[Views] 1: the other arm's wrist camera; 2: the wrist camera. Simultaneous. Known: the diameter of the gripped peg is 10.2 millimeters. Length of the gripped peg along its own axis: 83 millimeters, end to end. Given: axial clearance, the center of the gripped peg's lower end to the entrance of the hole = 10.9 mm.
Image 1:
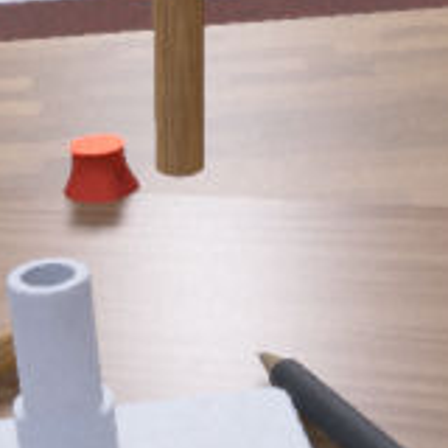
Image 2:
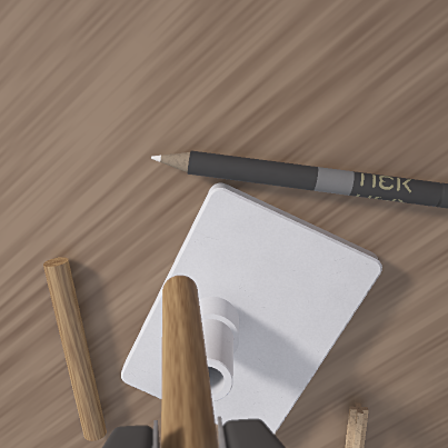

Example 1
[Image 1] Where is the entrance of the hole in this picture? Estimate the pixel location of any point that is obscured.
(47, 275)

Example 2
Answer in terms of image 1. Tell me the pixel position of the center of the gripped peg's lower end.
(179, 166)

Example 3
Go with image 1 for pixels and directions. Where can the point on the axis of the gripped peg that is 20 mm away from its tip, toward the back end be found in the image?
(179, 77)

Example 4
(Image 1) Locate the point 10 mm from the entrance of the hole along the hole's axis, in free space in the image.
(42, 228)

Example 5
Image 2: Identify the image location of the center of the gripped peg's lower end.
(180, 291)

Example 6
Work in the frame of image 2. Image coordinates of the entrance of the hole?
(207, 381)

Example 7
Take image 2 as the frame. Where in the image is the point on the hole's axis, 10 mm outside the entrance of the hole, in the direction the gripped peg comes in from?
(205, 398)

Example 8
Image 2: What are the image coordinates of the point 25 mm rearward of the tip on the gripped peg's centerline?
(182, 331)

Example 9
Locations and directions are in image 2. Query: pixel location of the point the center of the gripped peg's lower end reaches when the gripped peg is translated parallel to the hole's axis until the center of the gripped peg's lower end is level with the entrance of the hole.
(183, 276)

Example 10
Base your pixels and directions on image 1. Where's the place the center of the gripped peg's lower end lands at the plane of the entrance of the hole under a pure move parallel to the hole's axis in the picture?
(183, 214)

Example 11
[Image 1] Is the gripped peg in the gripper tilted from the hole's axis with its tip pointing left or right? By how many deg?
4° left

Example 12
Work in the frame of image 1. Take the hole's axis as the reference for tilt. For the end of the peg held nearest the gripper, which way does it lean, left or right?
right

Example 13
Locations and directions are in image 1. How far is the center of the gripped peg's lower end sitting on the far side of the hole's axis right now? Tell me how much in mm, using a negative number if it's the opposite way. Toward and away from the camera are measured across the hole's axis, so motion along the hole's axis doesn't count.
23.8

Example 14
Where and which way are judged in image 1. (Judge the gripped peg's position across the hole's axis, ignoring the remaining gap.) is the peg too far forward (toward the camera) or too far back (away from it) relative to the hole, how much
too far back, 23.8 mm

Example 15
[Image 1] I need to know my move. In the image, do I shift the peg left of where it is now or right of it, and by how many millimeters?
Left of it, 28.7 mm

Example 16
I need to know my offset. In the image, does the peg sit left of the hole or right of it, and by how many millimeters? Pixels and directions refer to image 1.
Right of it, 28.7 mm

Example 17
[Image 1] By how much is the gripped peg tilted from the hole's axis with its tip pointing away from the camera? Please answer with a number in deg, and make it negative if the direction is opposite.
6
